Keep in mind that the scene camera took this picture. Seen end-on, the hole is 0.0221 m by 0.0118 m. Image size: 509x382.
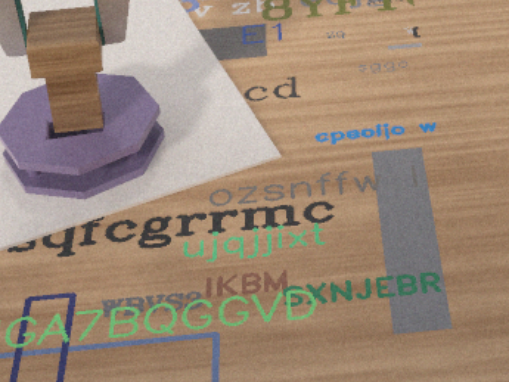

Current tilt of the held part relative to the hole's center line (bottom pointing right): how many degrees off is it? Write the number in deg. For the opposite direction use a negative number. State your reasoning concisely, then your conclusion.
Bottom at (79, 123)
30 mm back along its center line: (69, 63)
If it were straight, that would be at (65, 63)
The difference has a component of 3.8 px right
At about 2.6 px/mm, that's 3.8 / 2.6 = 1.5 mm
Its tail end leans asin(1.5 / 30) = 3° that way, so its bottom points left
=> -3

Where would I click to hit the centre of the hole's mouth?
(75, 125)

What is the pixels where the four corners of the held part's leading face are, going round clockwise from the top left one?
(55, 119), (103, 114), (103, 127), (54, 133)

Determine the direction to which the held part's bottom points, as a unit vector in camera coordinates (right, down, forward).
[0.00, 0.83, 0.56]

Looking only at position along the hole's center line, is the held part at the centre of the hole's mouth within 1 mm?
Yes

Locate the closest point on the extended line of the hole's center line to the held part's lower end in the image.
(75, 124)

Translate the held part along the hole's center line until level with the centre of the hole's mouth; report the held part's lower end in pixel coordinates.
(79, 124)
